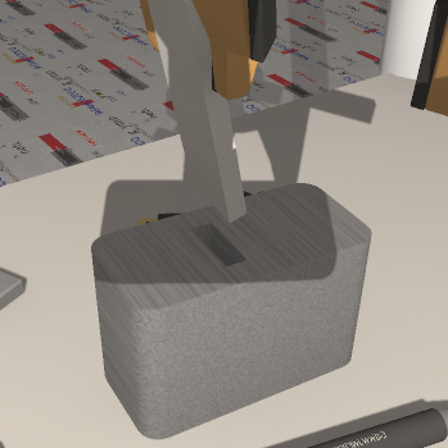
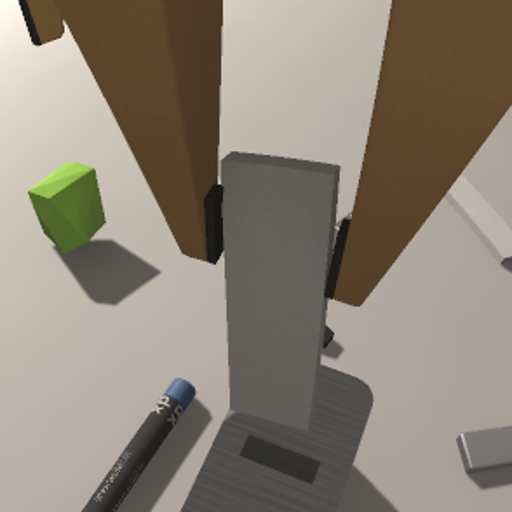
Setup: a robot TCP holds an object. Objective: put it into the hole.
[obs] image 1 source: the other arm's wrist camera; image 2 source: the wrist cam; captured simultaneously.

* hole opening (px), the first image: (218, 244)
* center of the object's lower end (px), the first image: (218, 197)
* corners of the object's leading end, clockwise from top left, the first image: (191, 181), (207, 172), (247, 214), (229, 223)
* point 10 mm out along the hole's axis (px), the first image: (218, 216)
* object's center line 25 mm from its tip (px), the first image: (204, 129)
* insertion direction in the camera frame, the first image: [-0.04, 0.78, 0.62]
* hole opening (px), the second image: (280, 458)
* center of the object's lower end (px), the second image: (271, 412)
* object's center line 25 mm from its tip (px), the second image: (275, 339)
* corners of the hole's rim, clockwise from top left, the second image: (248, 434), (320, 462), (312, 484), (239, 455)
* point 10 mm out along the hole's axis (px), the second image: (283, 446)
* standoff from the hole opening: 20.5 mm
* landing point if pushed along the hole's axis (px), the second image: (267, 442)
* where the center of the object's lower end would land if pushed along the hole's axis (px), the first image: (217, 255)

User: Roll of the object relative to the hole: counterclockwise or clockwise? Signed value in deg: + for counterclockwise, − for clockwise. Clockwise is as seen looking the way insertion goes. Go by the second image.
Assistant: 2

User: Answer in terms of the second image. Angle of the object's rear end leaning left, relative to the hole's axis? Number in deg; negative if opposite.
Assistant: 5

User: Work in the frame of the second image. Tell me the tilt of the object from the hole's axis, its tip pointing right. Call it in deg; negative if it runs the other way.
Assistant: 5

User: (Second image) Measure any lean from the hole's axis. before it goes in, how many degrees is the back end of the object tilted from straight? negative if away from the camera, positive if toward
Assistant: -16°

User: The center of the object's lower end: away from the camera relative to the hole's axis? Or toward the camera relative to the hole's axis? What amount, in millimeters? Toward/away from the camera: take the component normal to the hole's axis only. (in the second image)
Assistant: 4.3 mm away
